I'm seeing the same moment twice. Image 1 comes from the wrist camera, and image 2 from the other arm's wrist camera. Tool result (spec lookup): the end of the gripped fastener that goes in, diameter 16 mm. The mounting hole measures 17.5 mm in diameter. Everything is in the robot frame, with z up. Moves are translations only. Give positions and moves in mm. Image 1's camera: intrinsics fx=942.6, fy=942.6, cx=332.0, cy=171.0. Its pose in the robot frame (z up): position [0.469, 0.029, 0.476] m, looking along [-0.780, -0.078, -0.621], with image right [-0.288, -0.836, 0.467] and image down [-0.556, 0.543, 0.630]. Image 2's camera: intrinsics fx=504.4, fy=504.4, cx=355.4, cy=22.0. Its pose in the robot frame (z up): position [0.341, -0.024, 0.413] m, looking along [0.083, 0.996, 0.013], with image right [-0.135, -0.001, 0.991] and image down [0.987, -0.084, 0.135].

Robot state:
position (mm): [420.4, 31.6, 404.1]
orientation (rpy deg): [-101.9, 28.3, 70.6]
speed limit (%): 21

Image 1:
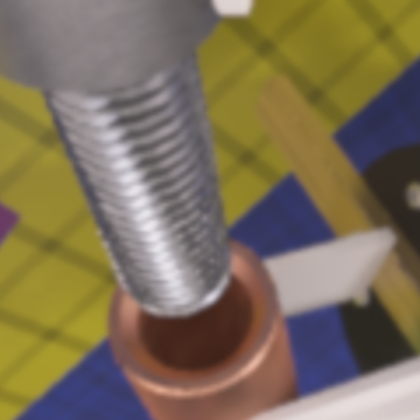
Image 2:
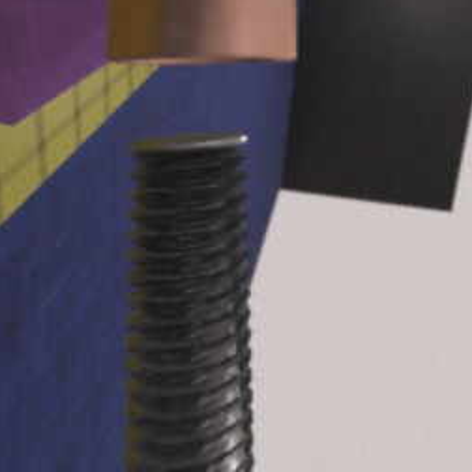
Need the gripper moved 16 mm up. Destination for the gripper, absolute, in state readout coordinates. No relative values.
[420.4, 31.6, 420.1]
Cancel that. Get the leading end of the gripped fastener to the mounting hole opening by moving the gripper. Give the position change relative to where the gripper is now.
[-10.3, 2.4, 0.4]
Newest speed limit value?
21%
